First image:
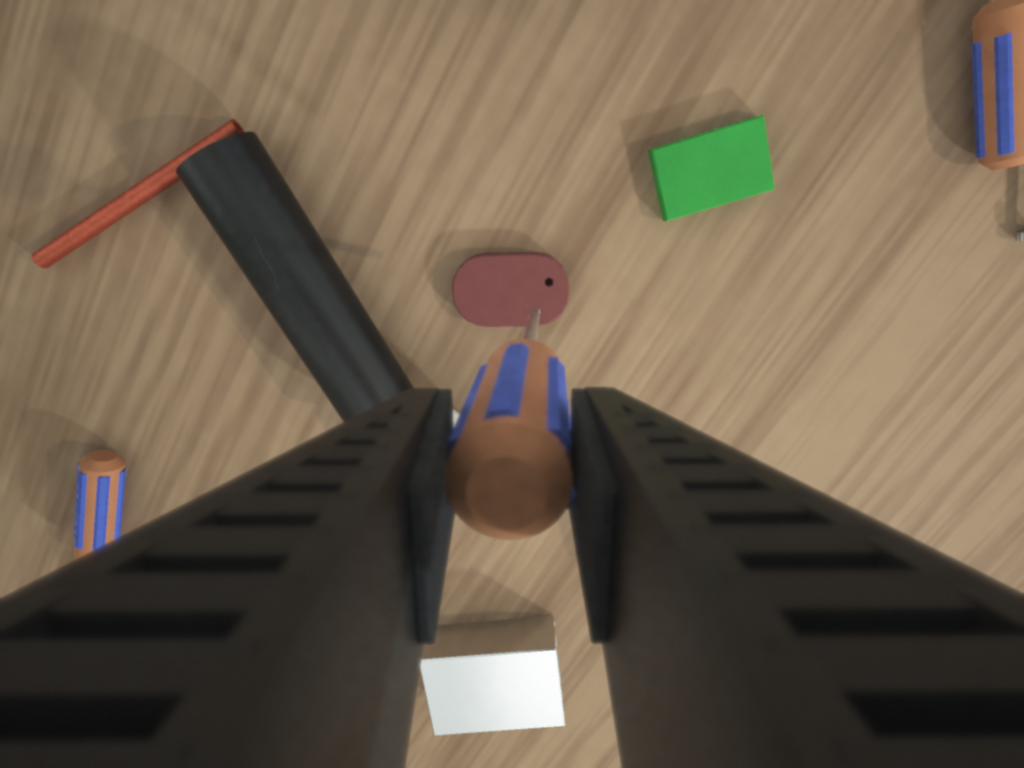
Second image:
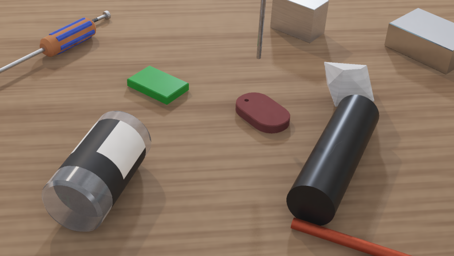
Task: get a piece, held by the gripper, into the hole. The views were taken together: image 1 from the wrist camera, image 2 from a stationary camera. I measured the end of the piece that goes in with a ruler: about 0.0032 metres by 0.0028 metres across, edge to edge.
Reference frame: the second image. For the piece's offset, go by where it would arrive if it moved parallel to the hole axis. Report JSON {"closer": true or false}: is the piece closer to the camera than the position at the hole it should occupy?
{"closer": true}

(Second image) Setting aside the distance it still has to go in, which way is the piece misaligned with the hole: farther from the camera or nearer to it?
Nearer

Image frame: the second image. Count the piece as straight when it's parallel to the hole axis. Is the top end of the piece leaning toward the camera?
Yes

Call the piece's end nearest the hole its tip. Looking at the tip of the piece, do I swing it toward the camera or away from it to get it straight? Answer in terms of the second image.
Toward

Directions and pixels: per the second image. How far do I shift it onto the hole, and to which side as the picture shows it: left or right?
5.8 mm to the left

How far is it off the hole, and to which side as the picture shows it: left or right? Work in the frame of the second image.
5.8 mm to the right
